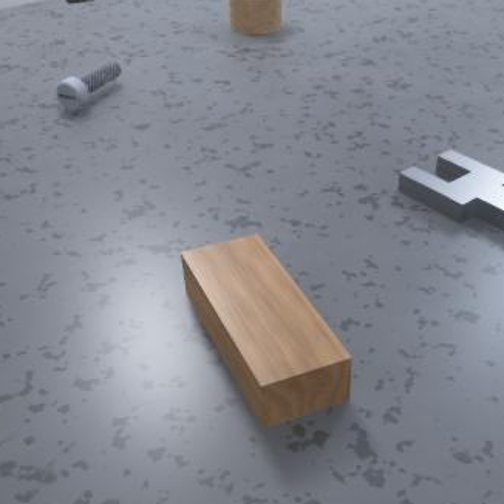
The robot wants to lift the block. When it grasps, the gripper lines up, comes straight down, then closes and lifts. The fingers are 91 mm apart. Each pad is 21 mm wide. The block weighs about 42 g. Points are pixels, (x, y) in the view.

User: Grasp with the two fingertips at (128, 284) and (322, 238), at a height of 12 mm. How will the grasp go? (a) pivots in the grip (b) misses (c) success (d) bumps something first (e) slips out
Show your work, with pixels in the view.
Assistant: Way in: clear.
The fingers overlap it by 10 mm from their tips.
Width at the pads: 35 mm
Once gripped, the pads press on it head-on.
Weight: about 42 g
Center of mass: (260, 321), 42 mm horizontally from the middle of where it's gripped
The pads can hold that.
Answer: c
